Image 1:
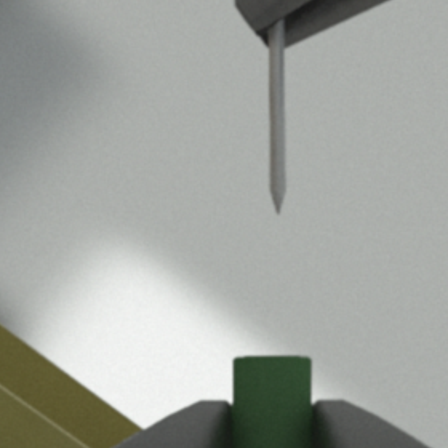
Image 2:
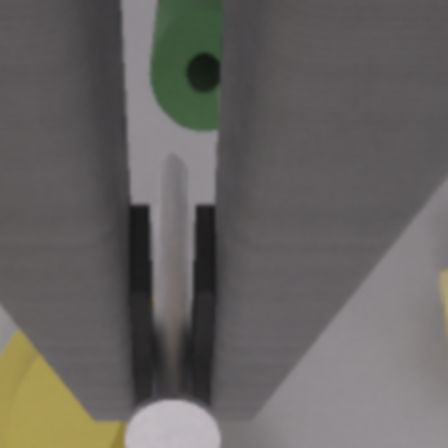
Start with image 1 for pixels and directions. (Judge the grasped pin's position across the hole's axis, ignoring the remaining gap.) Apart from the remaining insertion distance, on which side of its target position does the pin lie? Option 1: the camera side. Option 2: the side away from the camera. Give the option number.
2

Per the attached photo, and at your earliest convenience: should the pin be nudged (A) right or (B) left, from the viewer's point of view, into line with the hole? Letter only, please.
B

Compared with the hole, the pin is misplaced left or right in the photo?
Right
